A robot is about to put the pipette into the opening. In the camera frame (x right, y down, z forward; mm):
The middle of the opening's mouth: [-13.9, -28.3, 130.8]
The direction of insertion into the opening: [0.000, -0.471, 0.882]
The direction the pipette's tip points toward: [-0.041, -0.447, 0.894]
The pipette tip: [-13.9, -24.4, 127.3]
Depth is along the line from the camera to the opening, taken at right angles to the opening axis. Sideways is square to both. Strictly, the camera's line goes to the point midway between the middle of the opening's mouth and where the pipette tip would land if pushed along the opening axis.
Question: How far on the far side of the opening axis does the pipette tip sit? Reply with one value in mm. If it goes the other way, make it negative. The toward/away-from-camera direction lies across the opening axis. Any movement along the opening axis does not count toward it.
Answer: +1.7

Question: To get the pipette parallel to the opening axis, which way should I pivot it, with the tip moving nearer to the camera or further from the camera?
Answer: Nearer

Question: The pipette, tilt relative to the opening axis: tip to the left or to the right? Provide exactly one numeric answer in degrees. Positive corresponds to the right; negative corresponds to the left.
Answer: -1.7

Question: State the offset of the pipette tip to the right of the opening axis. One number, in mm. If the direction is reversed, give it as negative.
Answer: +0.6
